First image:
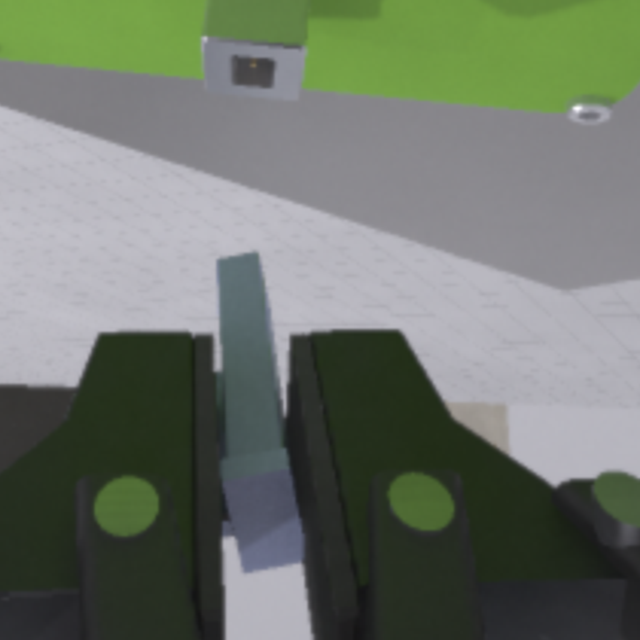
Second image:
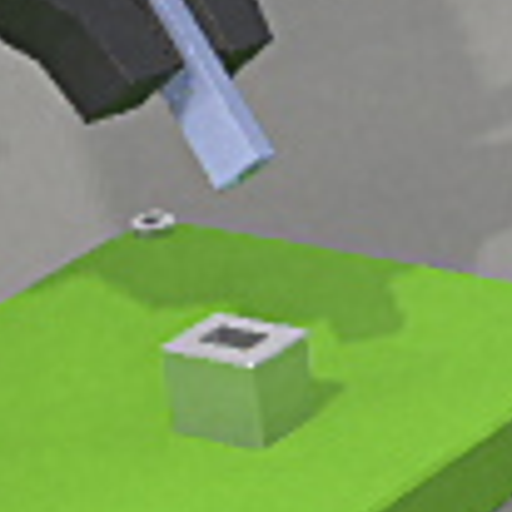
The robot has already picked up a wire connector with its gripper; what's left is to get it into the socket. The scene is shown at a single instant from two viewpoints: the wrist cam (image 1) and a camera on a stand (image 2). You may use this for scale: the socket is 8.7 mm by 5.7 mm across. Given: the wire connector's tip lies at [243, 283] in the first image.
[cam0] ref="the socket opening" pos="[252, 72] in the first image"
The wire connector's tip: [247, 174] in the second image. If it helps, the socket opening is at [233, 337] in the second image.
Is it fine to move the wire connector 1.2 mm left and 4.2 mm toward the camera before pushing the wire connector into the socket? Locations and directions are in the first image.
Not yet. Swing the wire connector's back end 6.9° left and 40.2° away from the camera, pivoting on its tip. Twist it 11.3° clockwise, as seen from its back end. Then make that move, and slide it straight in.

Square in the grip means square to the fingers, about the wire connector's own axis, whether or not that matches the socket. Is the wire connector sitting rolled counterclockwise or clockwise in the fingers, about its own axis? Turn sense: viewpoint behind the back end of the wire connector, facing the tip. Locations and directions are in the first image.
counterclockwise
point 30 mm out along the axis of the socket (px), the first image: [227, 333]
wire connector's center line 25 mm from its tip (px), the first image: [261, 477]
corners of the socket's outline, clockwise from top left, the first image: [230, 54], [275, 59], [273, 88], [230, 84]
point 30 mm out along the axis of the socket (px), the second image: [212, 130]
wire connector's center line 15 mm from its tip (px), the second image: [190, 79]
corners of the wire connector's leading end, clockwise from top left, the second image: [216, 192], [258, 159], [277, 156], [235, 188]
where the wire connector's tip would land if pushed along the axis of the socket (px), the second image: [263, 339]
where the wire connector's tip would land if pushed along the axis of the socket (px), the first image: [260, 87]
